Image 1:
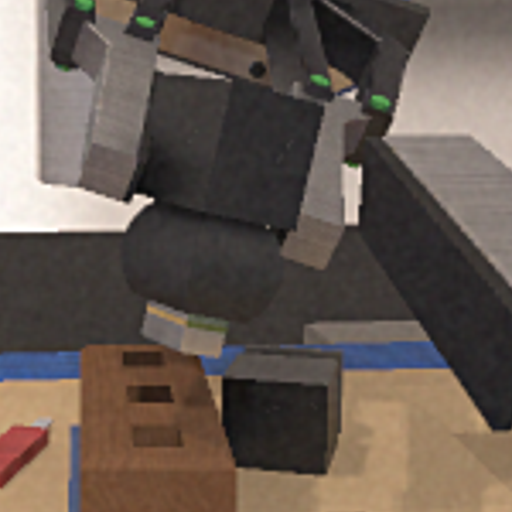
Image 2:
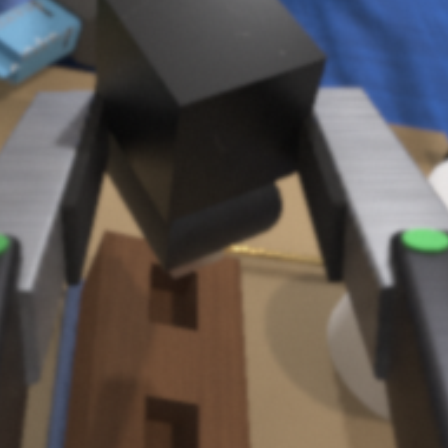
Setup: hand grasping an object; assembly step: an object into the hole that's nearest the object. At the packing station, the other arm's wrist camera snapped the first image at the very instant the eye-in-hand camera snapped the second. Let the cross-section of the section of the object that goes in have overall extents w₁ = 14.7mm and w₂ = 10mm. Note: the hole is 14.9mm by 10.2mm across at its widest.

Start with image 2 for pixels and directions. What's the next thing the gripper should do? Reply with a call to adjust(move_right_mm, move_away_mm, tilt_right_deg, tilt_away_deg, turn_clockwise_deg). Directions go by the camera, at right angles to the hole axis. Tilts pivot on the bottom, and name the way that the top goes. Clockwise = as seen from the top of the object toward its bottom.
adjust(3.9, 3.3, 10, 10, 29)

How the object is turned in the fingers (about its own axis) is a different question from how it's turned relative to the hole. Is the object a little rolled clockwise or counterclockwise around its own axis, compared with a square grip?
Counterclockwise

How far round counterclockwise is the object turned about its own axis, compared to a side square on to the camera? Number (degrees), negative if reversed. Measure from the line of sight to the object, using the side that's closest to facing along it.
+34
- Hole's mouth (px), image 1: (156, 435)
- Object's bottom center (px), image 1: (179, 346)
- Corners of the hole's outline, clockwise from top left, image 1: (130, 424), (178, 425), (183, 447), (132, 447)
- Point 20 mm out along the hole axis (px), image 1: (156, 341)
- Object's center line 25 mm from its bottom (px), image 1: (207, 228)
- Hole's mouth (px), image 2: (173, 296)
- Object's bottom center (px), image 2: (179, 240)
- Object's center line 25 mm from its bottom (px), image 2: (191, 153)
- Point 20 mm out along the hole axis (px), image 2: (206, 233)
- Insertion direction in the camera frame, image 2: [-0.32, 0.70, 0.64]
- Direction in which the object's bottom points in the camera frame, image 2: [-0.09, 0.66, 0.74]
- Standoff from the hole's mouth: 18.4 mm
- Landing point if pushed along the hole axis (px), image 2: (150, 298)
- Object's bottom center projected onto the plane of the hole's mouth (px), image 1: (179, 433)

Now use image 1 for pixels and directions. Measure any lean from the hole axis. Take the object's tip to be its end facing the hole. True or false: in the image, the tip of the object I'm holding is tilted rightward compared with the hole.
False

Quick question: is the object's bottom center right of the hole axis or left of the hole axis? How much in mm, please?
4.6 mm right

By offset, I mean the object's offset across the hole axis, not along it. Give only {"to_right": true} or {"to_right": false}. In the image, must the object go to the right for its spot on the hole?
{"to_right": false}
